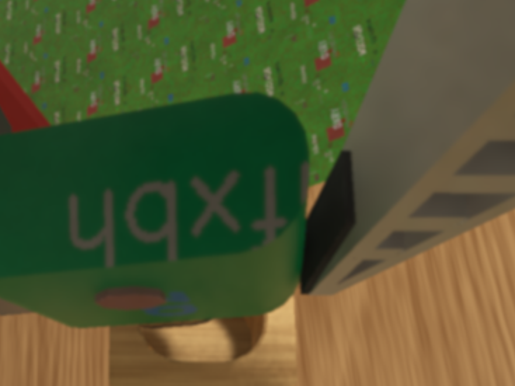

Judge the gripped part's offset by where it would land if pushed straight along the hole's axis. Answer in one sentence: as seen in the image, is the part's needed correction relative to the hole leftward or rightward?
Its needed correction is rightward.
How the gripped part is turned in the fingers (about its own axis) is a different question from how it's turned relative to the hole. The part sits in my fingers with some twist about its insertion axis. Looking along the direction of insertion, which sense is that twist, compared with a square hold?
Counterclockwise
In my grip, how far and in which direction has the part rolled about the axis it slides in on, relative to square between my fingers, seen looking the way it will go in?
2° counterclockwise
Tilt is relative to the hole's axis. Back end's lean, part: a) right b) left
b
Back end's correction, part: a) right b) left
a
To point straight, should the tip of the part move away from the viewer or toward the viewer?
toward
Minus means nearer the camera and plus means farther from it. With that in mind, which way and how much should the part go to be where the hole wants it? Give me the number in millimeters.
-1.4 mm
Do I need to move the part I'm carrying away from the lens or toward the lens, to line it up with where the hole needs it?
I need to move it toward the lens.
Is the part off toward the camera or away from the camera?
away from the camera
